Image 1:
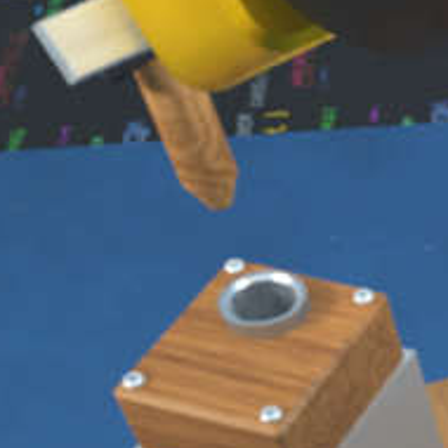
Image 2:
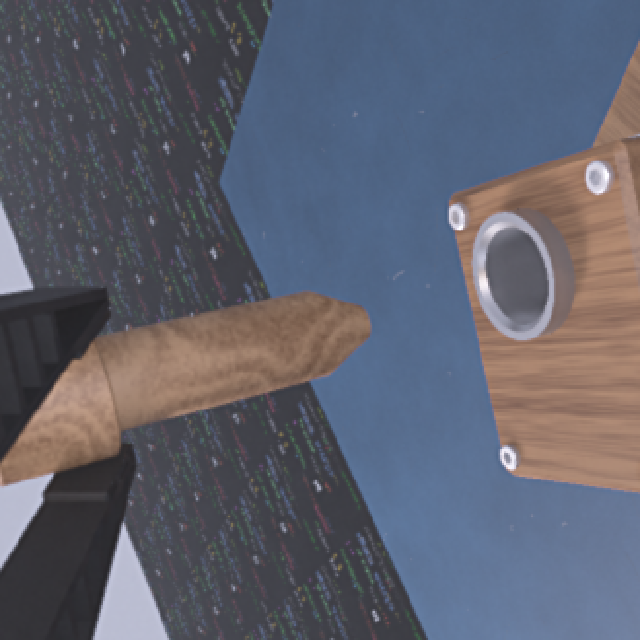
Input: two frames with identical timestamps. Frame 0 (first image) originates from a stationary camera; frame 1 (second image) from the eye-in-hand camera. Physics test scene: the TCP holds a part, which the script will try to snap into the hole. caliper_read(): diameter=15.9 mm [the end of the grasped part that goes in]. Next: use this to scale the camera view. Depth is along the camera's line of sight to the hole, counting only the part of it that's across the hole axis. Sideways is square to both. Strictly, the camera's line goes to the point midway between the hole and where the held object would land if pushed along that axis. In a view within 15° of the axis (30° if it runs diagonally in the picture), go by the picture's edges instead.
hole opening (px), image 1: (262, 297)
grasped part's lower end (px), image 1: (220, 203)
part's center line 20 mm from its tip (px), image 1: (195, 142)
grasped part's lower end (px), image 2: (361, 322)
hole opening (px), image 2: (511, 277)
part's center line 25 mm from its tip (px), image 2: (235, 353)
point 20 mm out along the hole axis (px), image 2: (430, 298)
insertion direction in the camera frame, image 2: [0.83, -0.27, 0.48]
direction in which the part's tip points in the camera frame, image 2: [0.85, -0.26, 0.46]
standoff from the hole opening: 35 mm
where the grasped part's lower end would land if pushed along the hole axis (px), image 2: (509, 284)
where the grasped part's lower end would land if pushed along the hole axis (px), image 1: (257, 299)
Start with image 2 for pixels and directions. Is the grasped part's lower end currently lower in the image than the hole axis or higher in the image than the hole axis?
lower
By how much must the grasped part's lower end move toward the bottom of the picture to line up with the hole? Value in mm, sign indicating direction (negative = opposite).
-1
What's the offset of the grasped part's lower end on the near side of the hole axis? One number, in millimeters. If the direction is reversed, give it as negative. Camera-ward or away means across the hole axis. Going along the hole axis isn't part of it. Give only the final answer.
-1
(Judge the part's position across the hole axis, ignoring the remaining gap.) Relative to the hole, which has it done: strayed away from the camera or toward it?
away
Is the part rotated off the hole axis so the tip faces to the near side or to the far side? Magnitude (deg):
2° to the near side
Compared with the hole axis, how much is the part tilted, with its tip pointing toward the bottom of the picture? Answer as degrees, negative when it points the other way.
+1
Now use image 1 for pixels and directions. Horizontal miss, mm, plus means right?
-2 mm
